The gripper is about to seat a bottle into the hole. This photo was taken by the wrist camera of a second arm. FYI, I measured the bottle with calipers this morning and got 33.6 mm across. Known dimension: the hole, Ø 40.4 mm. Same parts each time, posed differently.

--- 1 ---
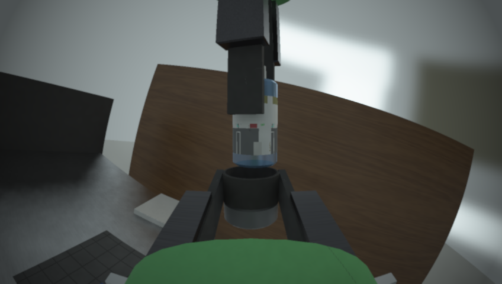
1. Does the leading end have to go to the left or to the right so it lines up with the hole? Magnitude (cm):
0.3 cm left

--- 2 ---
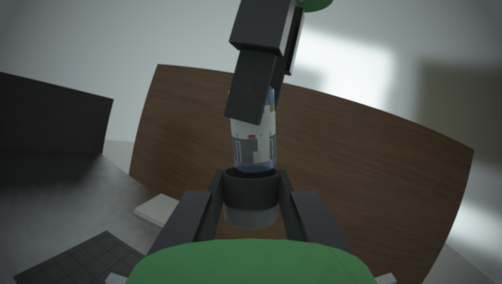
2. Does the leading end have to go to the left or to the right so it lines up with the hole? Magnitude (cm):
0.4 cm left

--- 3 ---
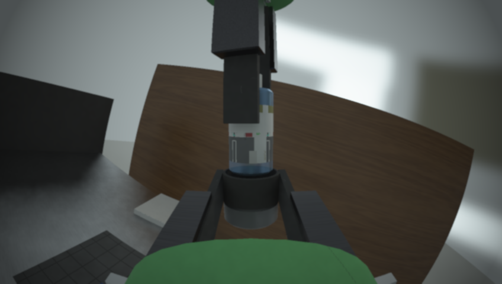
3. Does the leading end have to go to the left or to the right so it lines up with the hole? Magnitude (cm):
0.0 cm

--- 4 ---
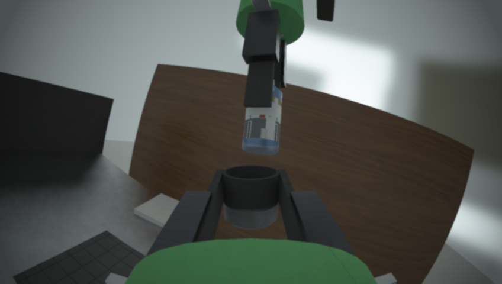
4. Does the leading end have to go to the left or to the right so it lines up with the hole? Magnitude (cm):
0.7 cm left

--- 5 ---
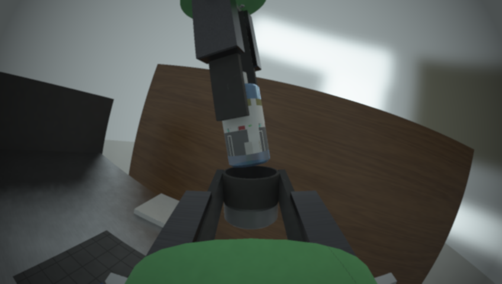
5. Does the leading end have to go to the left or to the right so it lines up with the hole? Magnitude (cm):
0.1 cm right

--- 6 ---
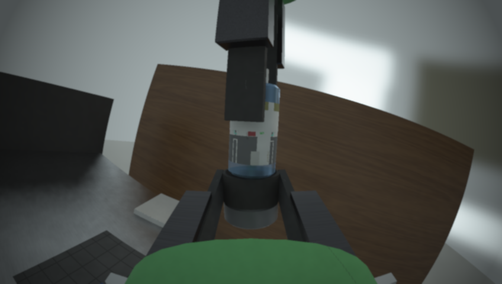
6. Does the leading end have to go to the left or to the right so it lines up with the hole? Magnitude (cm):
0.0 cm

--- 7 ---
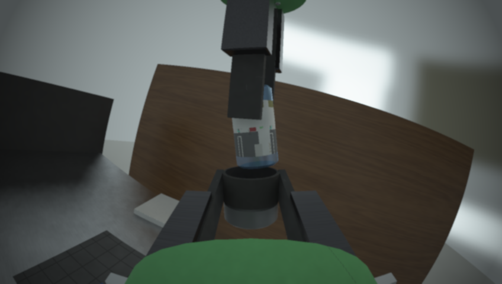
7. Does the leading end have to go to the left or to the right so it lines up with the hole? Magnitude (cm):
0.5 cm left

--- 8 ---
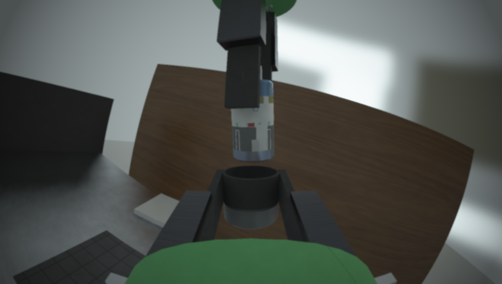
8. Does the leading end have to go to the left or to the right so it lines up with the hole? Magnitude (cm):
0.2 cm left
